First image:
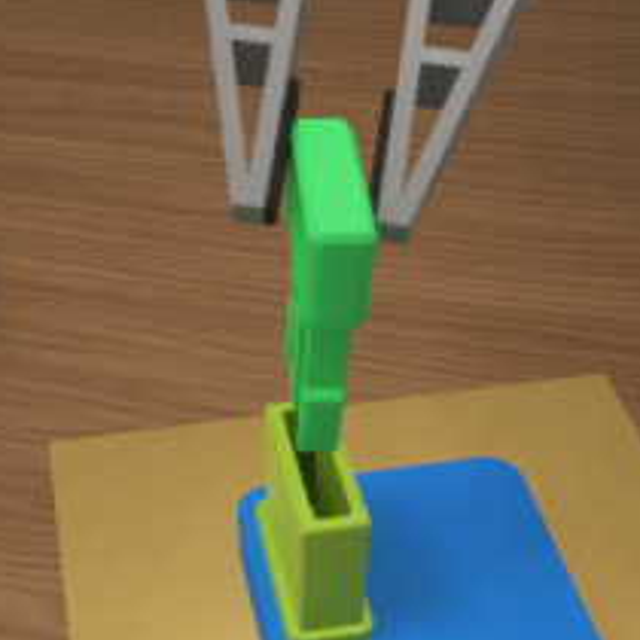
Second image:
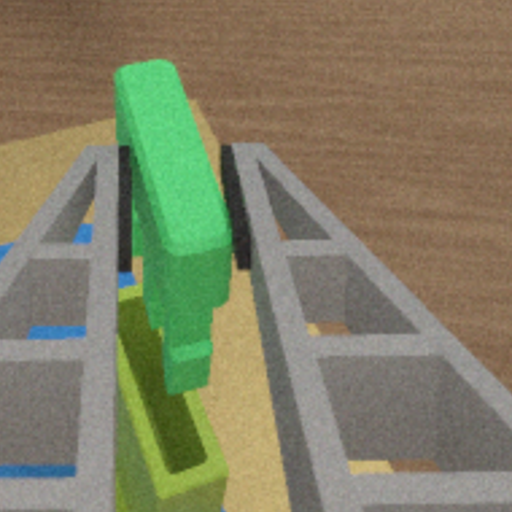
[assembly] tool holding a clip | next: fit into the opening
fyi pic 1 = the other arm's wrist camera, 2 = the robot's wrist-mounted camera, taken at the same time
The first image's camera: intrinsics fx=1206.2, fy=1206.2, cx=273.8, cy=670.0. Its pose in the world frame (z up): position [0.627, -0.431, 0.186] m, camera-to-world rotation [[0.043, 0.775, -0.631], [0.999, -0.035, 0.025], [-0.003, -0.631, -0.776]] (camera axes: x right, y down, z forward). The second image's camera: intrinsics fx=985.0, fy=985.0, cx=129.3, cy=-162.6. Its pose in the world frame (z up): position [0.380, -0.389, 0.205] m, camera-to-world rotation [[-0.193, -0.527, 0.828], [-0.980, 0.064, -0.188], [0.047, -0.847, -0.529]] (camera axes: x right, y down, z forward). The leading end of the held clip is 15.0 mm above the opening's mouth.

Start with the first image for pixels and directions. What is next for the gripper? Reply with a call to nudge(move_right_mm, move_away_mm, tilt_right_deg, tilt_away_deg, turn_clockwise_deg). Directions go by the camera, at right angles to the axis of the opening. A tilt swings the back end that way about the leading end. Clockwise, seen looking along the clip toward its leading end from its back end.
nudge(1.2, 2.2, -3, 0, -7)

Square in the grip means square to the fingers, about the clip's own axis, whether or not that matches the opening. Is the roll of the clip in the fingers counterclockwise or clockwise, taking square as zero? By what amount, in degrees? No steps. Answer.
Counterclockwise, 12.4°
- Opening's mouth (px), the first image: [315, 460]
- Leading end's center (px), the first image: [310, 399]
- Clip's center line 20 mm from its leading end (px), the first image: [320, 293]
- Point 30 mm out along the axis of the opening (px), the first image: [320, 313]
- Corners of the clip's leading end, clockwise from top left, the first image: [285, 351], [321, 351], [337, 451], [298, 451]
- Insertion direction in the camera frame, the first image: [0.00, 0.63, 0.78]
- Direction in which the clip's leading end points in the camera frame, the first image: [-0.05, 0.63, 0.77]
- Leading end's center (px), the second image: [166, 310]
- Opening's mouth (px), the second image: [155, 378]
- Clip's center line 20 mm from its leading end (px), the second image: [167, 230]
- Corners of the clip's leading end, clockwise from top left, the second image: [128, 243], [165, 236], [209, 386], [167, 395]
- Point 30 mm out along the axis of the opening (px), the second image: [167, 264]
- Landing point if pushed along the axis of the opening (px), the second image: [160, 364]
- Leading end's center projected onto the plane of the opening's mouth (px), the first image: [308, 469]

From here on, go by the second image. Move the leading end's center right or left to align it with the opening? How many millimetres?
Left, 0.6 mm

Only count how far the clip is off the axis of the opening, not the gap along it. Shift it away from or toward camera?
Toward

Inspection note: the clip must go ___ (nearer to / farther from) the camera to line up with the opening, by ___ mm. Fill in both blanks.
Nearer to, 2.5 mm
